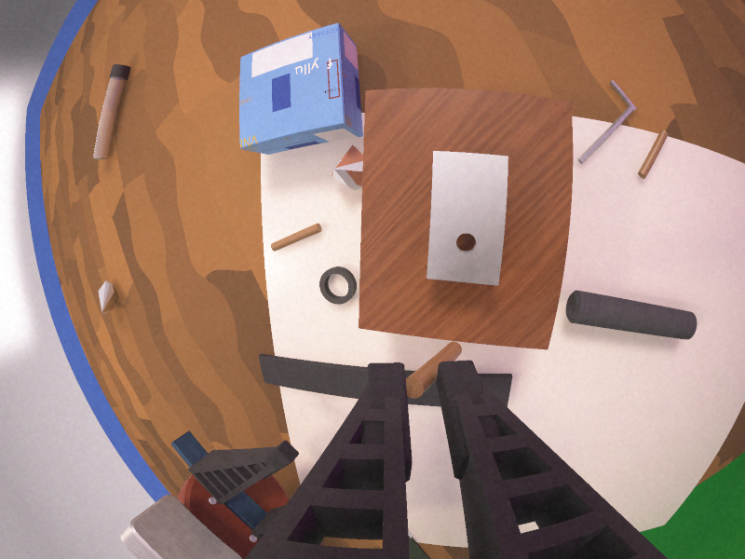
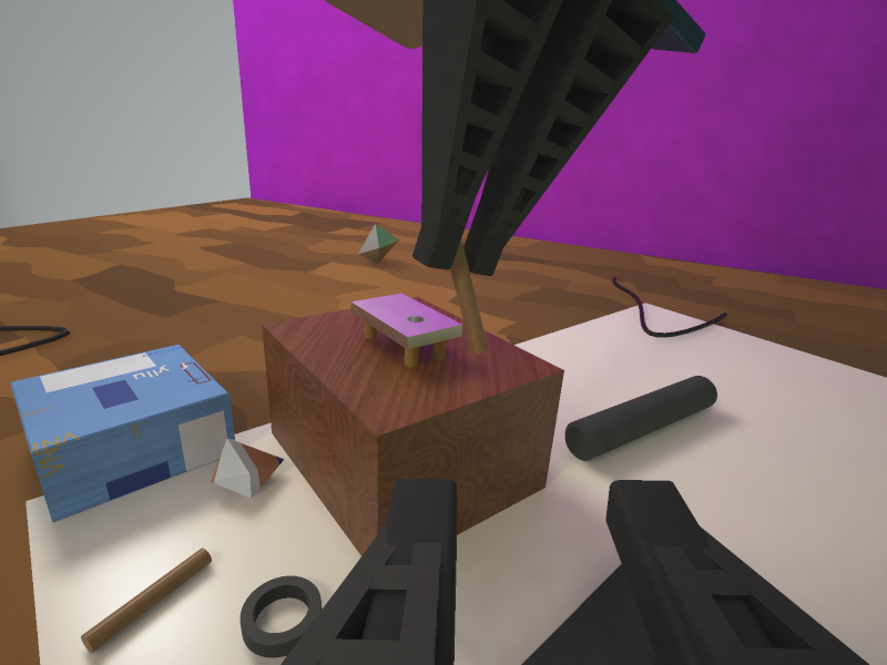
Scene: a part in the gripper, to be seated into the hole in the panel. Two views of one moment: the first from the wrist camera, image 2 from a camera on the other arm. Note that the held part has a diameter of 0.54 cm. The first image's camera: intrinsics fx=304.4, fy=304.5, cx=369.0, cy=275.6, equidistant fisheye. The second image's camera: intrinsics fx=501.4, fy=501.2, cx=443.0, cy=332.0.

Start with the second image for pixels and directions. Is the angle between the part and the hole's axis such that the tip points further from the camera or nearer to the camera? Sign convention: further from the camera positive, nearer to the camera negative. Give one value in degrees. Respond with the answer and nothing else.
3
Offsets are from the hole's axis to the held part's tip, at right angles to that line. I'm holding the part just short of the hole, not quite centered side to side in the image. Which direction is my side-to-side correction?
Leftward.
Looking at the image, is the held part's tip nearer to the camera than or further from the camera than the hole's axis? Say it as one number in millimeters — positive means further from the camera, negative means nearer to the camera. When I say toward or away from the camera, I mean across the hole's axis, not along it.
-27.1
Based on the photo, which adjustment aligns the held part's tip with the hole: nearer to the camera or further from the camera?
further
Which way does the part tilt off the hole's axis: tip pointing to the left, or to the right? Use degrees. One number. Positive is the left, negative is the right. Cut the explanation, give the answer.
-17
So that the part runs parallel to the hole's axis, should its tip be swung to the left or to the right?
left
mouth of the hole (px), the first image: (466,243)
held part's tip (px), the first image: (454,349)
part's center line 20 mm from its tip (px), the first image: (433,368)
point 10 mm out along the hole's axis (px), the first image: (467,247)
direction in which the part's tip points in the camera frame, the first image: [0.52, -0.05, 0.85]
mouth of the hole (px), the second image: (415,319)
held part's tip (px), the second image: (479,349)
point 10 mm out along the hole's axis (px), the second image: (416,292)
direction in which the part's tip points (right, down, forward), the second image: [0.25, 0.88, 0.41]
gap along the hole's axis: 1.8 mm
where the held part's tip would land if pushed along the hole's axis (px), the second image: (479,354)
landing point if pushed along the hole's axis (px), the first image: (454,347)
